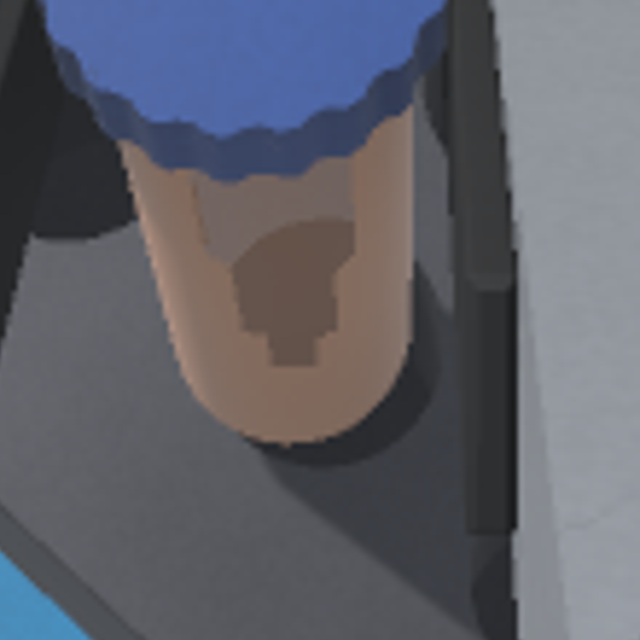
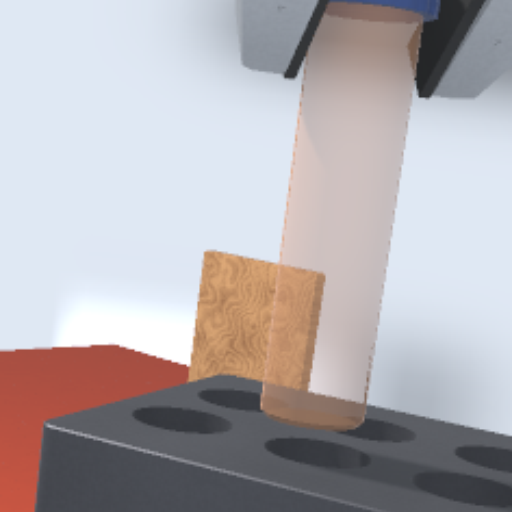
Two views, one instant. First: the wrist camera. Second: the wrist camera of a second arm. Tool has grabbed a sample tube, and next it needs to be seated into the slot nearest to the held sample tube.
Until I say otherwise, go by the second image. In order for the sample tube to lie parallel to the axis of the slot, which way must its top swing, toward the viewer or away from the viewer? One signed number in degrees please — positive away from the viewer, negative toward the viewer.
-1
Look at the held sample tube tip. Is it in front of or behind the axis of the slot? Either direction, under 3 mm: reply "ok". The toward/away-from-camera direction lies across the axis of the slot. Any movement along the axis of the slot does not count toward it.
ok
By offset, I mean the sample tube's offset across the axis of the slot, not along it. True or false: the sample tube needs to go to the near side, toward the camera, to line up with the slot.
False
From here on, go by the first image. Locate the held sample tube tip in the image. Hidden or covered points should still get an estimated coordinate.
[292, 323]
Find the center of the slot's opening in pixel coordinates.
[324, 340]
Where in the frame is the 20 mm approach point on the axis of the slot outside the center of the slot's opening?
[318, 268]
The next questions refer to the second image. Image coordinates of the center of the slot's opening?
[317, 452]
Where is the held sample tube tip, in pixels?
[311, 419]
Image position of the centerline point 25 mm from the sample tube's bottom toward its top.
[331, 271]
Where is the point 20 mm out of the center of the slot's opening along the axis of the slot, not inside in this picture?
[335, 337]
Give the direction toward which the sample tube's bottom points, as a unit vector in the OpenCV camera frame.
[-0.11, 0.97, 0.20]
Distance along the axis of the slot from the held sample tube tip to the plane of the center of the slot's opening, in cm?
0.58 cm
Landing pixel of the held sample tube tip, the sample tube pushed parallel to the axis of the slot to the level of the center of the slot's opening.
[306, 451]
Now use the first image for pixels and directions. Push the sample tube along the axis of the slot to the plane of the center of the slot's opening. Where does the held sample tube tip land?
[295, 343]
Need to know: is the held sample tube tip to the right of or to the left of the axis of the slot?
Left
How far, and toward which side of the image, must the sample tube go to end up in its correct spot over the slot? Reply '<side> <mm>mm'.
right 2.2mm
